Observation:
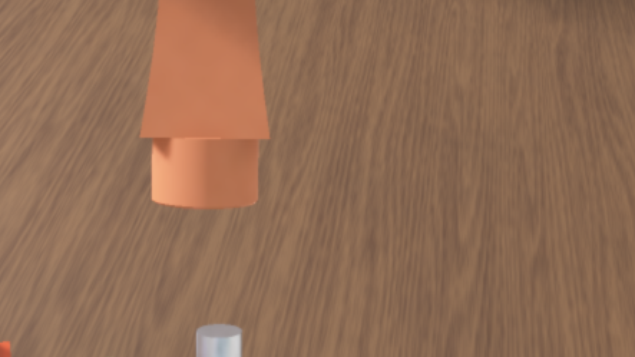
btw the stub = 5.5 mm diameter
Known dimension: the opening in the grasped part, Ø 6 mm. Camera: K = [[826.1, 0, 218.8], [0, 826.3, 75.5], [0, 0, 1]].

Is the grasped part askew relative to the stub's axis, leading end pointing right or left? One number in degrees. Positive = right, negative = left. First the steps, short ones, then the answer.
Leading end at (204, 200)
20 mm back along its center line: (207, 40)
If it were straight, that would be at (204, 40)
The difference has a component of 2.3 px right
At about 8.01 px/mm, that's 2.3 / 8.01 = 0.3 mm
Its back end leans asin(0.3 / 20) = 1° that way, so its leading end points left
So: -1
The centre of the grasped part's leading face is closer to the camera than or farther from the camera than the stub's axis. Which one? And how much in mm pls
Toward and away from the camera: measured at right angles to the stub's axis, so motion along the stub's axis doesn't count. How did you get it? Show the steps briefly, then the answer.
Leading end at (204, 200), stub at (219, 330)
Gap along the axis ≈ 15.5 mm
Pushed straight on, it lands at (204, 324)
Its miss has a component of 5.9 px farther from the camera
Scale that way ≈ 2.43 px/mm
Offset = 5.9 / 2.43 = 2.4 mm
So: 2.4 mm farther
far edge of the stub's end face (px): (219, 324)
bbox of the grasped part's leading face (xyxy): [151, 193, 257, 209]
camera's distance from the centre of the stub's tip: 10.5 cm
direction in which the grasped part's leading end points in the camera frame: [-0.01, 1.00, 0.00]
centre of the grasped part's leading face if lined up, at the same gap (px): (219, 203)
